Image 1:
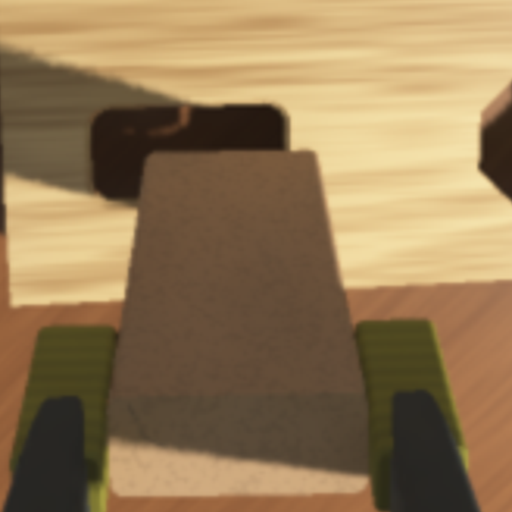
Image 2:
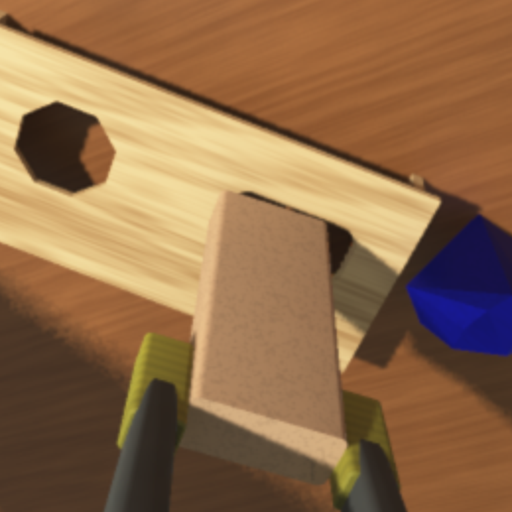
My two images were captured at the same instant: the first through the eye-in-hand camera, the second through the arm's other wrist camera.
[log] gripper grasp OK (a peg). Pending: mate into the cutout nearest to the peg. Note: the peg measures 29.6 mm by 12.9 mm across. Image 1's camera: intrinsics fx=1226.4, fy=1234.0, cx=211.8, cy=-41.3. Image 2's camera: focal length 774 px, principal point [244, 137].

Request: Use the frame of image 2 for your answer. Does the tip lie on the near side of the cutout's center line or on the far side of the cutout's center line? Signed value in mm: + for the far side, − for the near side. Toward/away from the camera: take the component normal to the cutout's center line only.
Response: -5.7
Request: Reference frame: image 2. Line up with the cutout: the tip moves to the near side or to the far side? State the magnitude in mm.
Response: 5.7 mm to the far side
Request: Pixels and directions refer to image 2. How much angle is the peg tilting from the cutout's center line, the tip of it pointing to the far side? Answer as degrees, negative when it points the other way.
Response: -1
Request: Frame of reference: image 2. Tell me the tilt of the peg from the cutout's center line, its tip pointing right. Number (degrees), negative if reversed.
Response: -5
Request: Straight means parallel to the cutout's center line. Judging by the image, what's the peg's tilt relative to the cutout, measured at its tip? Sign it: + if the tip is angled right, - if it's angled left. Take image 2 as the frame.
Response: -5°
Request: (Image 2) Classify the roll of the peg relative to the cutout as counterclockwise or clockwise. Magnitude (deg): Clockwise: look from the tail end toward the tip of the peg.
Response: 1 degree counterclockwise
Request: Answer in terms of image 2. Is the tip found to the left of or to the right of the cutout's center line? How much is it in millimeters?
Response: 6.0 mm left
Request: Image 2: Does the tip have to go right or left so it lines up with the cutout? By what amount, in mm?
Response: 6.0 mm right
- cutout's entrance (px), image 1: [188, 154]
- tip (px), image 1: [232, 186]
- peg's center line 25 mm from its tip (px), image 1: [234, 254]
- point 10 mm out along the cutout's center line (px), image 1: [192, 177]
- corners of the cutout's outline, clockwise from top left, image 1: [89, 111], [285, 103], [285, 196], [92, 205]
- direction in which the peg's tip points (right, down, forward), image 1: [0.01, -0.23, 0.97]
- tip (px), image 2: [267, 225]
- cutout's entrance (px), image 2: [288, 237]
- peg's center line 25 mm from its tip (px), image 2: [265, 283]
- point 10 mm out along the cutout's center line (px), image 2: [284, 258]
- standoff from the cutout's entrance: 4.8 mm
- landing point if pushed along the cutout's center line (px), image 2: [269, 215]
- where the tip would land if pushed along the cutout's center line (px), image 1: [229, 175]
